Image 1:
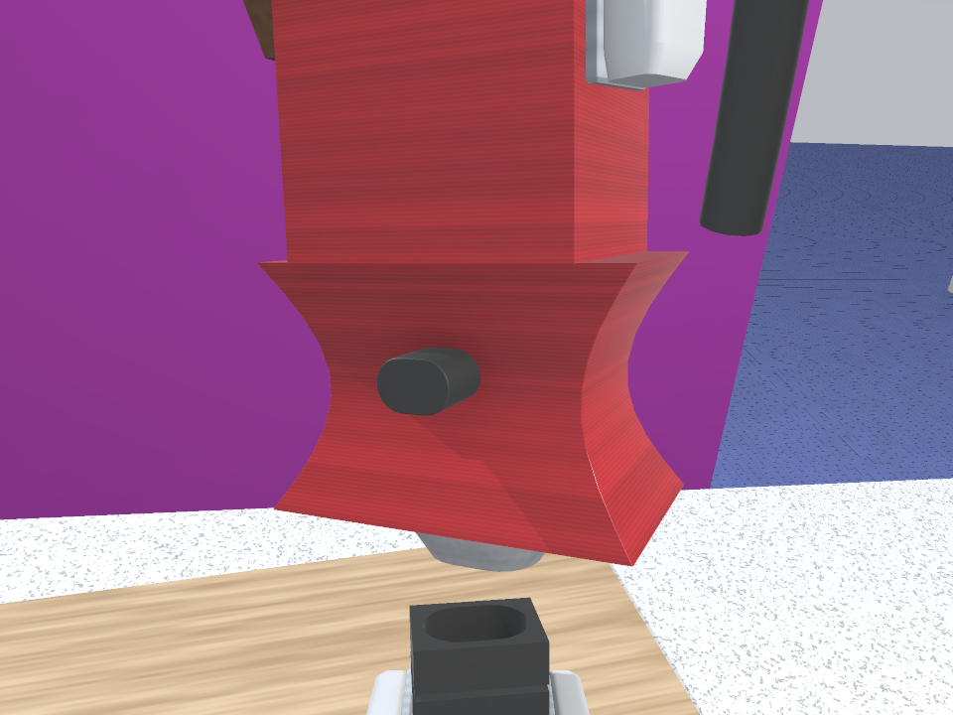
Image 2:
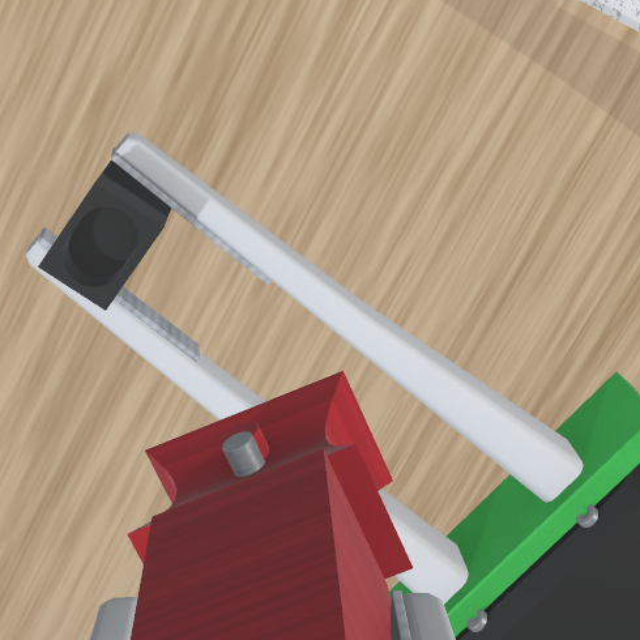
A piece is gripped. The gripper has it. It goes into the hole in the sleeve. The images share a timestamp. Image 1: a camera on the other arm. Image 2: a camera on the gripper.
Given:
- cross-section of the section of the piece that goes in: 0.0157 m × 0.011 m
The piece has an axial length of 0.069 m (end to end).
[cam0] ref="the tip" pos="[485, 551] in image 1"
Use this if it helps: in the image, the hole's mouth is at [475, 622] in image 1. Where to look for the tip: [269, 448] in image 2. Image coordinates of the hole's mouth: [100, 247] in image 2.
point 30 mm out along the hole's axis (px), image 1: [472, 430]
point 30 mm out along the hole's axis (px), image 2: [68, 303]
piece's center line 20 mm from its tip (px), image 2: [270, 516]
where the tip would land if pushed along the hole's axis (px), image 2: [270, 379]
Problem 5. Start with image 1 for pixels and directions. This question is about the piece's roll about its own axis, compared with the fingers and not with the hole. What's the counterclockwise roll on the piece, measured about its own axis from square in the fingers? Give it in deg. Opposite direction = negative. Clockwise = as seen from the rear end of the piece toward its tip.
+23
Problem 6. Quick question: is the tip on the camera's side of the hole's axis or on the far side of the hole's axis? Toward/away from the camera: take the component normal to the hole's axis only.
camera's side
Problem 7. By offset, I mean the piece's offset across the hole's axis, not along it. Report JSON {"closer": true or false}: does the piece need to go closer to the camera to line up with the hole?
{"closer": false}
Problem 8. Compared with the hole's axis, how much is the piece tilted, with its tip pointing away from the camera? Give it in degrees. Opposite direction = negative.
+2
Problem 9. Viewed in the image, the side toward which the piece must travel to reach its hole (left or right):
Left
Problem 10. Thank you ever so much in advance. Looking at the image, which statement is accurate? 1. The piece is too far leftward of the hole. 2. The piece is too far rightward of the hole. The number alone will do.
2
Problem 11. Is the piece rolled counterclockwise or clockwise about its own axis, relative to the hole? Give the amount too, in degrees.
32° clockwise
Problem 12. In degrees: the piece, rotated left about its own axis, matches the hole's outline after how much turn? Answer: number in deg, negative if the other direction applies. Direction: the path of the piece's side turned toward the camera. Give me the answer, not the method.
-32
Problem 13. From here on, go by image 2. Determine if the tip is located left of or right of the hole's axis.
right
